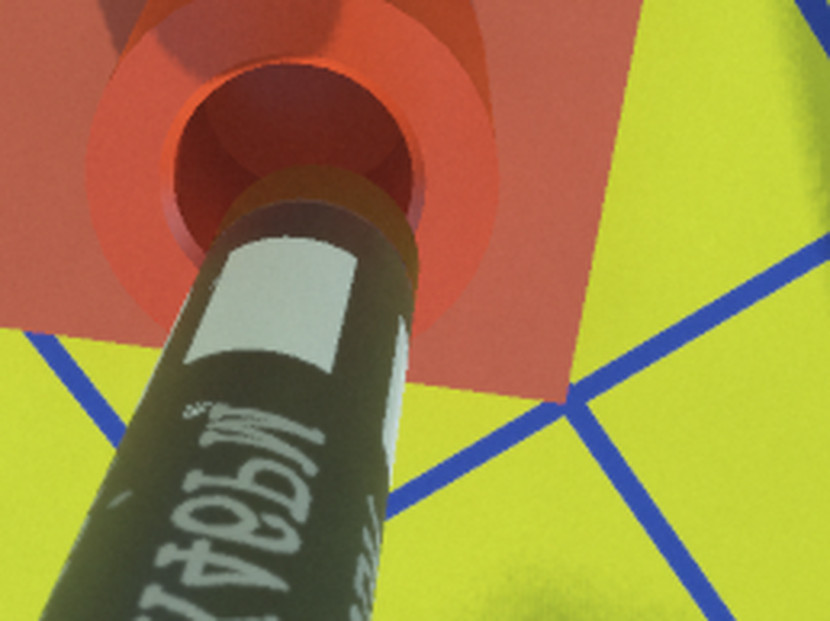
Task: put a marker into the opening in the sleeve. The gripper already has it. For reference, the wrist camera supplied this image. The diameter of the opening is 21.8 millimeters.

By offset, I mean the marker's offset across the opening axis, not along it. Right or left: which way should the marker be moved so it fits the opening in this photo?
left
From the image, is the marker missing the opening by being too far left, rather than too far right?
No
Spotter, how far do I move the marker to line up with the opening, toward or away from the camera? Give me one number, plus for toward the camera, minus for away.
+3 mm
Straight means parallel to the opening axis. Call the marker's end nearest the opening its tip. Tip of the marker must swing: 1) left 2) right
1
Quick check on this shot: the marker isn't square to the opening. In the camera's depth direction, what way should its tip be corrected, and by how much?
Toward the camera, 3°
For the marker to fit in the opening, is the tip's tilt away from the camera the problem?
Yes
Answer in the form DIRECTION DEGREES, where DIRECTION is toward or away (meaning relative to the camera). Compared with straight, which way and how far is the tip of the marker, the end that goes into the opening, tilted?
away 3
